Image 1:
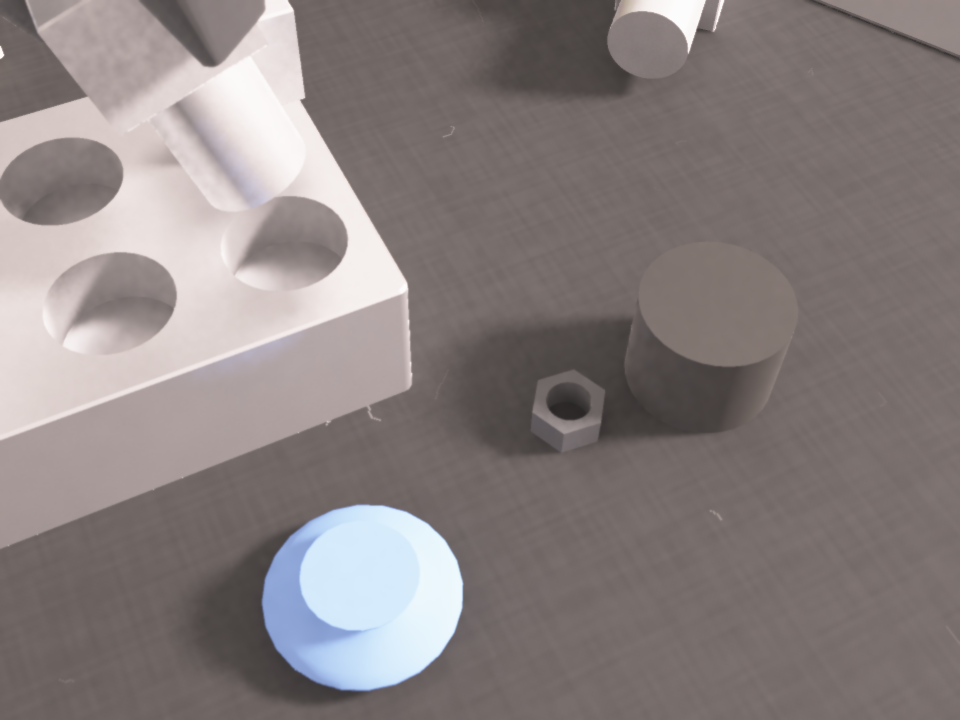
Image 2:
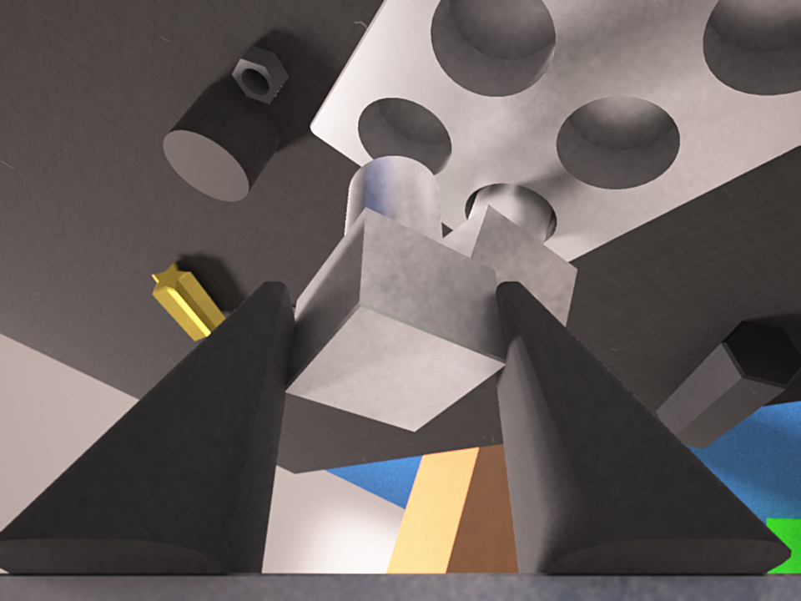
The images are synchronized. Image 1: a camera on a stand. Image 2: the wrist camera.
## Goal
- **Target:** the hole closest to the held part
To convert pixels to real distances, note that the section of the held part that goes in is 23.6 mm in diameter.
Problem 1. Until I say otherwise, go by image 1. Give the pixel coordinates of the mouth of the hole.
(284, 242)
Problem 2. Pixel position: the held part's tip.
(255, 169)
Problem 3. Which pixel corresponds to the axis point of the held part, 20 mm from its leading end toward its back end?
(206, 99)
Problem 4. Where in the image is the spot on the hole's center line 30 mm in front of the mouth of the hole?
(268, 144)
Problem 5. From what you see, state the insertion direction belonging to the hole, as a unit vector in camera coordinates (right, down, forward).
[-0.02, 0.58, 0.81]
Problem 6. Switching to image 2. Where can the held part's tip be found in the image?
(394, 194)
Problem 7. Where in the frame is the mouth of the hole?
(404, 140)
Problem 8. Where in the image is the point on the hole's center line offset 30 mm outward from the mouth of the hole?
(366, 217)
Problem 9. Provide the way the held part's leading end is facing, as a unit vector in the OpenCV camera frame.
[0.00, -0.75, 0.66]
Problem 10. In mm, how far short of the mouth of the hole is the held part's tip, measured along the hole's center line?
21.1 mm
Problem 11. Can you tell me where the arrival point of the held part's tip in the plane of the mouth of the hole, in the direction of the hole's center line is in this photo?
(418, 142)
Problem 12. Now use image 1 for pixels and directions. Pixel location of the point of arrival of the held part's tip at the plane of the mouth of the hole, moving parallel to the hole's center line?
(267, 236)
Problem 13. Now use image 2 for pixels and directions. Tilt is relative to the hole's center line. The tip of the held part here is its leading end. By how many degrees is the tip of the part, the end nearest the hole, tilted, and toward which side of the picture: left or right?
14.5° to the left
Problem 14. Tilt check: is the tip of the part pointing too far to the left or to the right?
left
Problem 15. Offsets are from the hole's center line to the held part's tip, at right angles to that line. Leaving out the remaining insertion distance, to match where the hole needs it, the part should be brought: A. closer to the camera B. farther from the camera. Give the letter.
B
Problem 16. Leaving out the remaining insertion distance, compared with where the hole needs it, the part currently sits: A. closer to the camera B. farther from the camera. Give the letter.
A
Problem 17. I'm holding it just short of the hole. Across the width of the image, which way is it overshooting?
To the right.
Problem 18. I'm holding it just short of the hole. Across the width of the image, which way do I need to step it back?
To the left.
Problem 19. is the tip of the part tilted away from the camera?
yes
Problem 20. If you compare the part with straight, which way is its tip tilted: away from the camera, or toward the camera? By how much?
Away from the camera, 15.6 degrees
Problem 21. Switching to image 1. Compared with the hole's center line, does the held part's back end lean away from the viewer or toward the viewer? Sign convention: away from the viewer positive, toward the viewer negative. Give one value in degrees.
7.1
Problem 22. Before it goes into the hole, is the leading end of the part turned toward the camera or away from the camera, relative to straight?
toward
